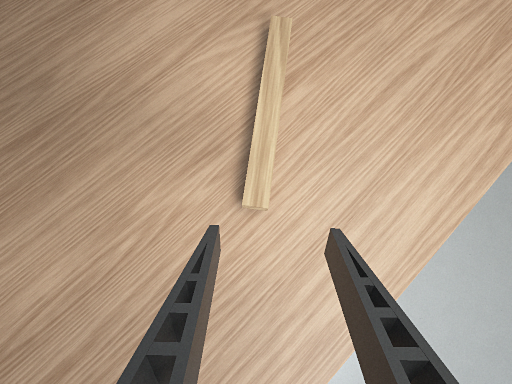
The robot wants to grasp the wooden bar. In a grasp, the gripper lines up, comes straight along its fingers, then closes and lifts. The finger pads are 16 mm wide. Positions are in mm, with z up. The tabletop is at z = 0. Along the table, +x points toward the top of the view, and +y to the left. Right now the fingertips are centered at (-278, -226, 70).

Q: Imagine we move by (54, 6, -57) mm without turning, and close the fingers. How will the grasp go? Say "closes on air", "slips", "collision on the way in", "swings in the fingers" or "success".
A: success
